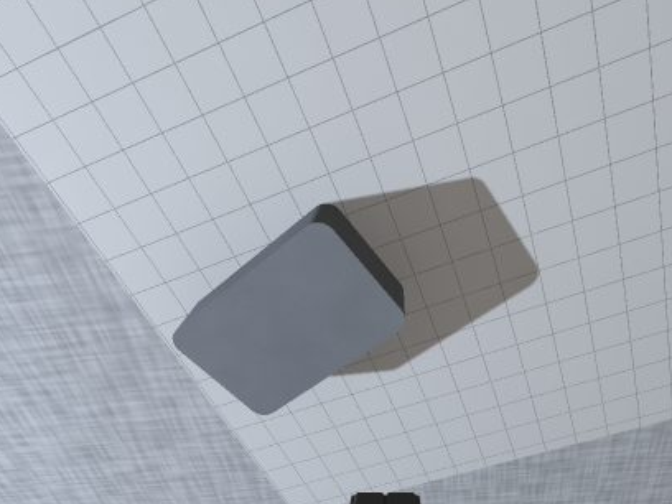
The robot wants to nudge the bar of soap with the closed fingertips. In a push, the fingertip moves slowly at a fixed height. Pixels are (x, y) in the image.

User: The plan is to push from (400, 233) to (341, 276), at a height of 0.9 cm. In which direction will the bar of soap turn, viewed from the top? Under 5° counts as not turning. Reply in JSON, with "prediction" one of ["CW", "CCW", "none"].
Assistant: {"prediction": "none"}
